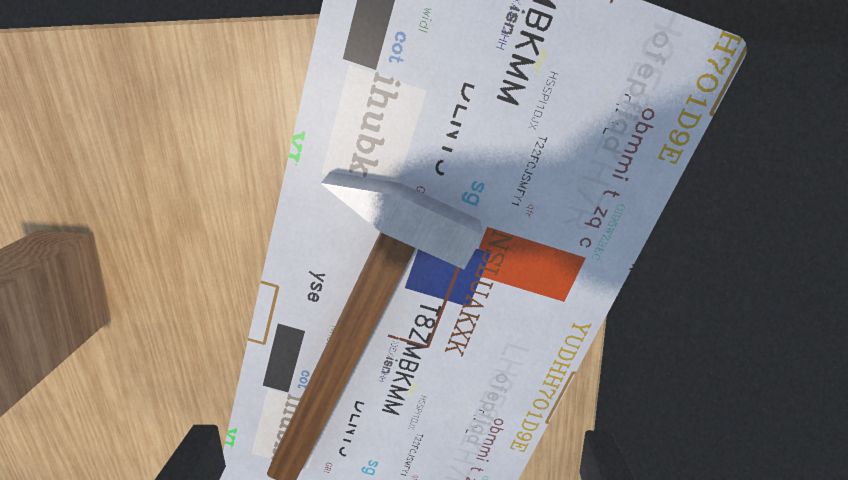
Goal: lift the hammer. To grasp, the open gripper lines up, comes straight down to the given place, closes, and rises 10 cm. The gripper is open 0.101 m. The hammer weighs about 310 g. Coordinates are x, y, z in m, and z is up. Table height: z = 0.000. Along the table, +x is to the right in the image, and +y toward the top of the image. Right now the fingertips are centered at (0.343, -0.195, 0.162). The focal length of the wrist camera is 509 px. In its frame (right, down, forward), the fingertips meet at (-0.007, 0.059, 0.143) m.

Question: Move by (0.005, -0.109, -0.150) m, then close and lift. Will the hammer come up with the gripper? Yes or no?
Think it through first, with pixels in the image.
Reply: Open fingertips: (348, 400) and (507, 402)
Their height above the table: 0.011 m
Way in: a finger hits the hammer at (335, 396).
Answer: No
